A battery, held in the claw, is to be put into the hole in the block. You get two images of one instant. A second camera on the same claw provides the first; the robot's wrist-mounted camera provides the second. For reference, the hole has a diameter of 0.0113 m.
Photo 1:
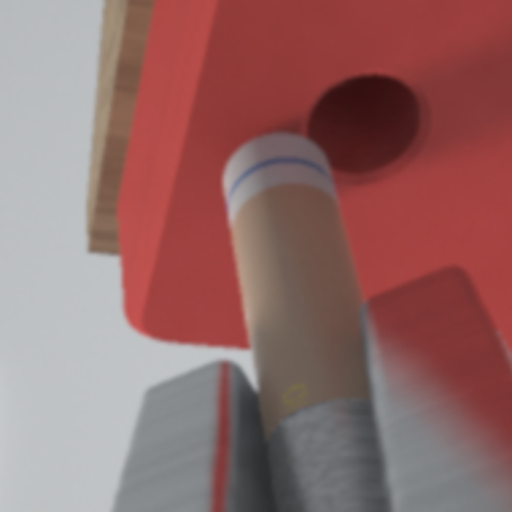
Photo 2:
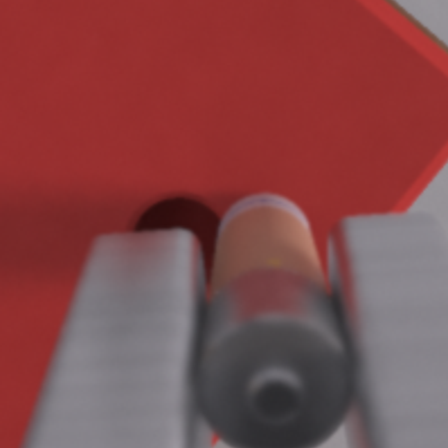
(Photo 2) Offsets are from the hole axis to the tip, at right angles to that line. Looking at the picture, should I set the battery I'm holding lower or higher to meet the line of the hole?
lower

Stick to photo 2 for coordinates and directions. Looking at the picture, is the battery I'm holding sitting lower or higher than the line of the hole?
higher

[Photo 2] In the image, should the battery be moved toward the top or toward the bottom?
Bottom

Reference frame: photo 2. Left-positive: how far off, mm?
-10 mm

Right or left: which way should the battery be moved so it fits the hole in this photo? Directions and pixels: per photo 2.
left
